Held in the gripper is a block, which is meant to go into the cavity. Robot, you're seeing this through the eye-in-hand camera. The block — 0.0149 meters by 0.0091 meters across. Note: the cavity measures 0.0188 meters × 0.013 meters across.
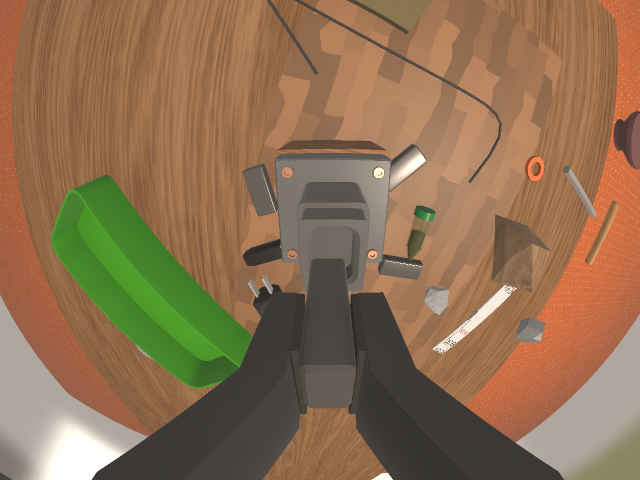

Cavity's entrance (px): (333, 258)
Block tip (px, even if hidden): (327, 280)
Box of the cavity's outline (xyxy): [311, 231, 355, 282]
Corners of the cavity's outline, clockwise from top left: (311, 231), (355, 231), (352, 282), (313, 282)
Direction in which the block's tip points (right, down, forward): [0.00, -0.45, 0.89]
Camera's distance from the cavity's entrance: 8.1 cm
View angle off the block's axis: 36°
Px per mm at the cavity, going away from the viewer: 2.8
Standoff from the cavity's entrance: 11.6 mm
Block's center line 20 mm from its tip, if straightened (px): (327, 334)
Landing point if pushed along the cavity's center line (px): (327, 258)
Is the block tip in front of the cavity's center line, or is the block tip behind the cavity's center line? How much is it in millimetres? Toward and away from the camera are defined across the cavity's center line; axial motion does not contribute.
In front, 0.1 mm
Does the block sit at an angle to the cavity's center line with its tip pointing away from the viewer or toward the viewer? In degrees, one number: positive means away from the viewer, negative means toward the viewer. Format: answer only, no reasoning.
0
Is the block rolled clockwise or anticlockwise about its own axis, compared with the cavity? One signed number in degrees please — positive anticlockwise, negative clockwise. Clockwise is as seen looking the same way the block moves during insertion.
0
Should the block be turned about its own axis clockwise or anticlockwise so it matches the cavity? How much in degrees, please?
0°
